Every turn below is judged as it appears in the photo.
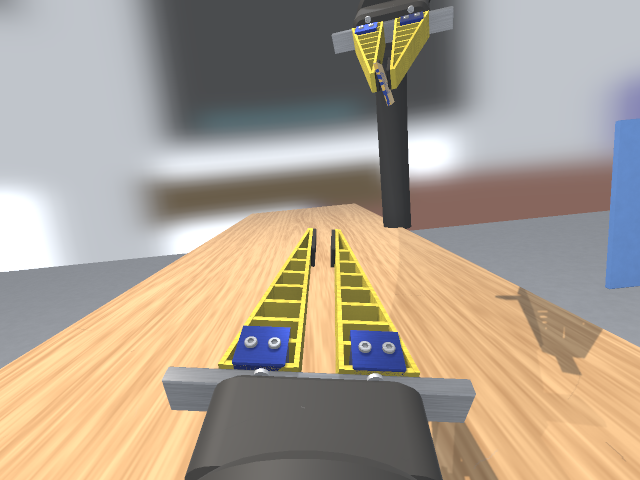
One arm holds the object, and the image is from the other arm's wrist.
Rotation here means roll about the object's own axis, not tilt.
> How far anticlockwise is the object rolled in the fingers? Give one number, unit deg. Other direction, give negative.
15
